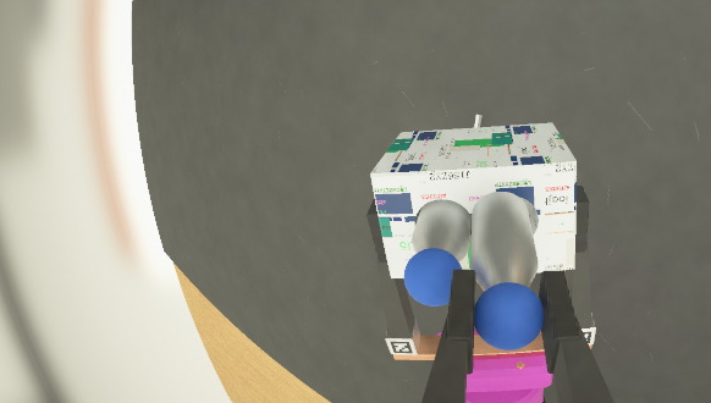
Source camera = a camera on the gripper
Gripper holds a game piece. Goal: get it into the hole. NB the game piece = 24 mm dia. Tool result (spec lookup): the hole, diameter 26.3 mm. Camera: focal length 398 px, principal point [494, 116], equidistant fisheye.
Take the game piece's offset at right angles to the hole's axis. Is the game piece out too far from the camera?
No
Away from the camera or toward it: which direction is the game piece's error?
Toward the camera.
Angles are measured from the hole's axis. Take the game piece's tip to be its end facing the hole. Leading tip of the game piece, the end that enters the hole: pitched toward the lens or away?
Toward the lens
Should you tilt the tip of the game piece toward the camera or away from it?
away
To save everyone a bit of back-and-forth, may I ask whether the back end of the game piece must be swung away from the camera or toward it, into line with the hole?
Toward
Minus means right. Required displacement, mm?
-3.6 mm
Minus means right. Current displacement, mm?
3.6 mm
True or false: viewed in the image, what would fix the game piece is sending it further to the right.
True
